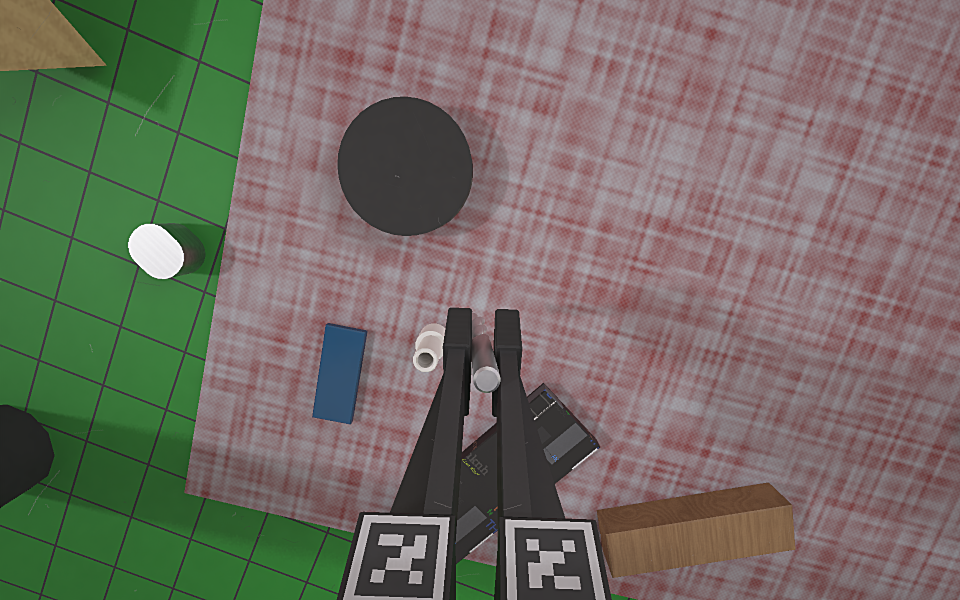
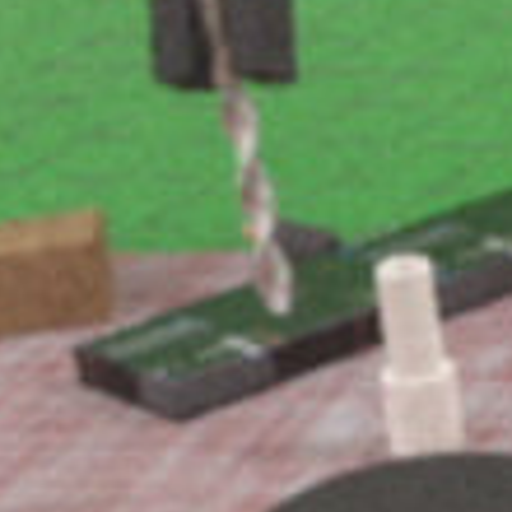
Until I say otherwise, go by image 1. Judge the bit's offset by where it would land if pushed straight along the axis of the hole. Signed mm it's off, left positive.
-16.2 mm
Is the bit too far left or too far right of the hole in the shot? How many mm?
Right, 16.2 mm
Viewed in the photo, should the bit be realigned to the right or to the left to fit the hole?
Left
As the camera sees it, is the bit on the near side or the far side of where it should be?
the near side
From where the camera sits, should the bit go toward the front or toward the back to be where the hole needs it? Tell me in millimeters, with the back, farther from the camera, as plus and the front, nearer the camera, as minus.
+22.5 mm
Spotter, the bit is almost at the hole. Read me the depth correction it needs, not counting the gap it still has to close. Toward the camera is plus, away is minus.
-22.5 mm
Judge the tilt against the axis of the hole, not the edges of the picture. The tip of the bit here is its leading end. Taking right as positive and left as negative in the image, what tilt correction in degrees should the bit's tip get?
2°
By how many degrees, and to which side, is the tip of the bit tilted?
2° to the left
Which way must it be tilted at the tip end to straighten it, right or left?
right
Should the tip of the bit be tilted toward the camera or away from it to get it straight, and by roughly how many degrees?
Toward the camera, 3°
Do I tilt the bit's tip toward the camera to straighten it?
Yes.
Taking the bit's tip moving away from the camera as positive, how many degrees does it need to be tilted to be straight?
-3°
